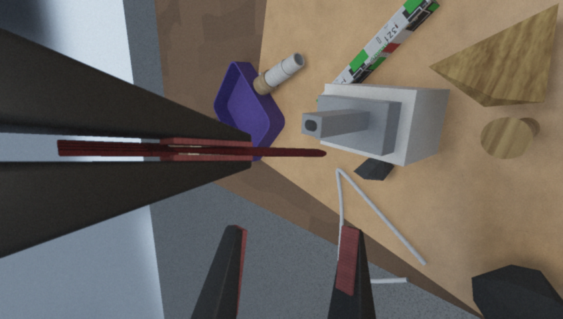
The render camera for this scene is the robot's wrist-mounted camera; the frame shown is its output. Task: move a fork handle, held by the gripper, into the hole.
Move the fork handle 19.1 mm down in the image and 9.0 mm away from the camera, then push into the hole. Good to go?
No. That move goes the wrong way. Swing the fork handle's tail end 10 deg down in the image, pivoting on its leading end. Move the fork handle 19.1 mm up in the image and 9.0 mm away from the camera. Then push it straight in.
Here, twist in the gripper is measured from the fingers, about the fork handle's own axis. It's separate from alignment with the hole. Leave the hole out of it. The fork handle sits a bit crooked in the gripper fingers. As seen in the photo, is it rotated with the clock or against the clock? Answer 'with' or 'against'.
with
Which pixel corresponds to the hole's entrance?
(310,125)
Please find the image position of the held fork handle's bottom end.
(323,153)
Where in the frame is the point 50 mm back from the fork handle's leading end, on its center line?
(259,151)
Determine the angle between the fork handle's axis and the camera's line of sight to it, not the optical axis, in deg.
42 deg
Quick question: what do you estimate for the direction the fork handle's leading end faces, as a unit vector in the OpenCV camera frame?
[0.77, 0.00, 0.64]
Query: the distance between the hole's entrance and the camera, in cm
19.2 cm
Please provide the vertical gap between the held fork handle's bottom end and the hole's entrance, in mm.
2.0 mm
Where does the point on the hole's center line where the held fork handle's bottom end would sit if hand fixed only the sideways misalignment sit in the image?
(308,125)
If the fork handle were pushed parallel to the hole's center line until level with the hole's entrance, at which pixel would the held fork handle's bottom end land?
(325,152)
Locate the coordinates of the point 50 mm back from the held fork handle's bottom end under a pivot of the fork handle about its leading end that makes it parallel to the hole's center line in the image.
(261,167)
